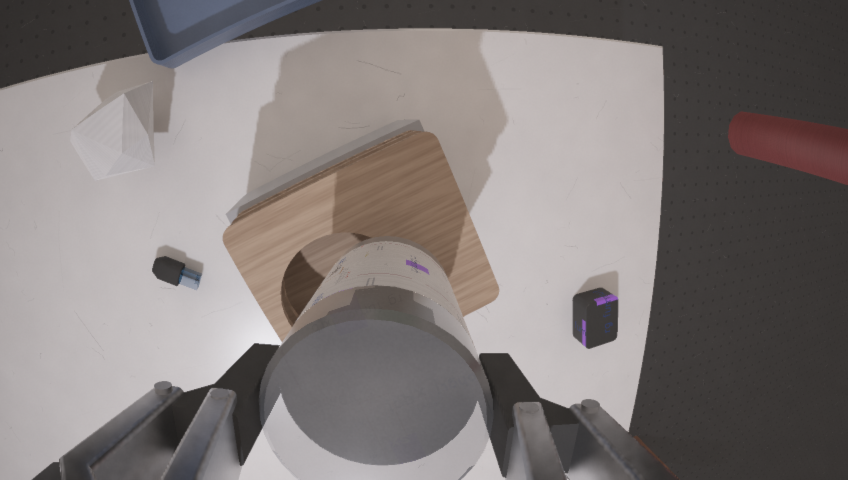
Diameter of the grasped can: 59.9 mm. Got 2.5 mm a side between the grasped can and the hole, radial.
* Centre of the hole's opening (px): (345, 295)
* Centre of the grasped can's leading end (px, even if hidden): (388, 297)
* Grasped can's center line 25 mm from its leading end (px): (386, 313)
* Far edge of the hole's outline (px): (361, 350)
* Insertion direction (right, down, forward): [-0.21, -0.25, 0.95]
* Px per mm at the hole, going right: 2.0
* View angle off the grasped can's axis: 16°
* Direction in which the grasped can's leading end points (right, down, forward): [-0.04, -0.16, 0.99]
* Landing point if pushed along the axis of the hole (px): (384, 288)
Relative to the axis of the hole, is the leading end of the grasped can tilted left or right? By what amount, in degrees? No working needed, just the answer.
8° right
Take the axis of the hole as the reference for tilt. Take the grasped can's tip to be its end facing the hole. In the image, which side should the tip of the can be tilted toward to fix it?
Left
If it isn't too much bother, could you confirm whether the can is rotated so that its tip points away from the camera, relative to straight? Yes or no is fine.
Yes
